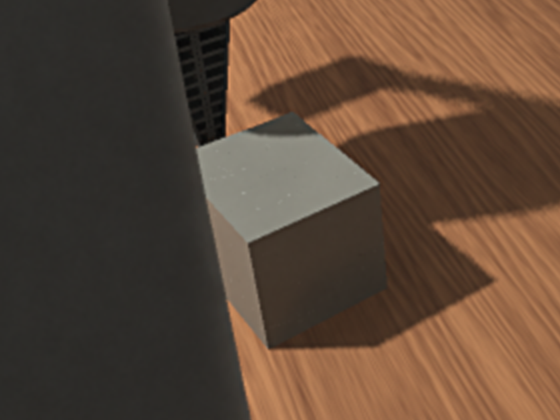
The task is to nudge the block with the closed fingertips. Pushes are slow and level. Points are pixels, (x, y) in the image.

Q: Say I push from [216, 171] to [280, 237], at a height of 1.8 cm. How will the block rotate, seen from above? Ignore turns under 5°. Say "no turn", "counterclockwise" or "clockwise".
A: no turn
